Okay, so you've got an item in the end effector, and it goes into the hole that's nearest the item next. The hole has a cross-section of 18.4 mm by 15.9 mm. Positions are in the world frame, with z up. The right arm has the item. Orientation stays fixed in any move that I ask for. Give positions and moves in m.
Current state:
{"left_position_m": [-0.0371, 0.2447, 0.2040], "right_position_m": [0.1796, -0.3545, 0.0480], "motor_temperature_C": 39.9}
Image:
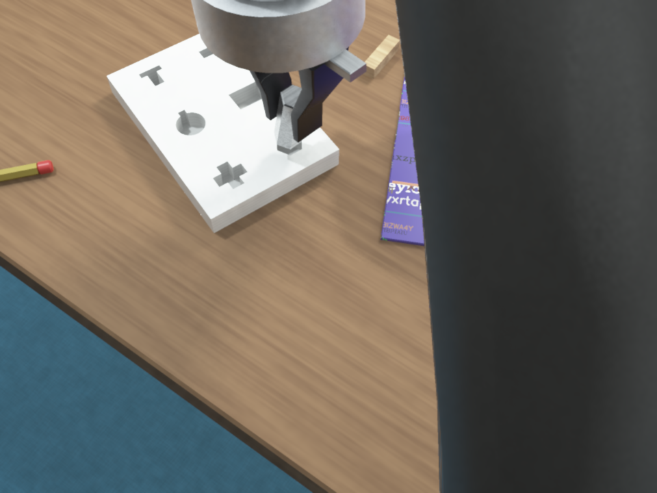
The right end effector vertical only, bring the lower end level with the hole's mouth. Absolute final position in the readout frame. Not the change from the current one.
[0.1796, -0.3545, 0.0369]
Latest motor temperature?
39.9 C
